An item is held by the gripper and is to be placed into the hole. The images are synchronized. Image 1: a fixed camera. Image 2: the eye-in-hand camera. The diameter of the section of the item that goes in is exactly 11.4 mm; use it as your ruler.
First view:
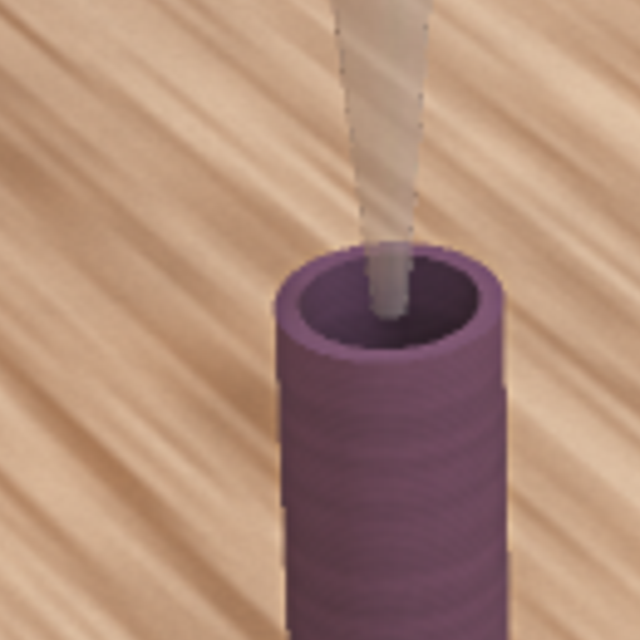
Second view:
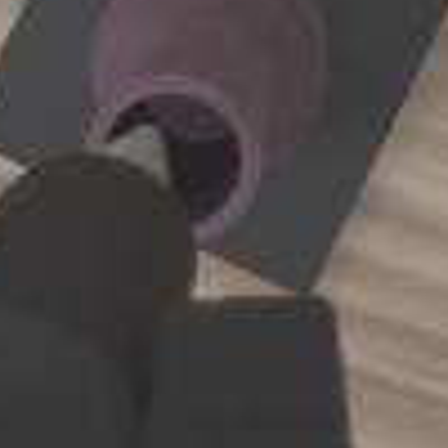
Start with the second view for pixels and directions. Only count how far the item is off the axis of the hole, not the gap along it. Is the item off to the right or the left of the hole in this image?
The left

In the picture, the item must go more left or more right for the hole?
More right

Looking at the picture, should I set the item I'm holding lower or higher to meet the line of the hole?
lower
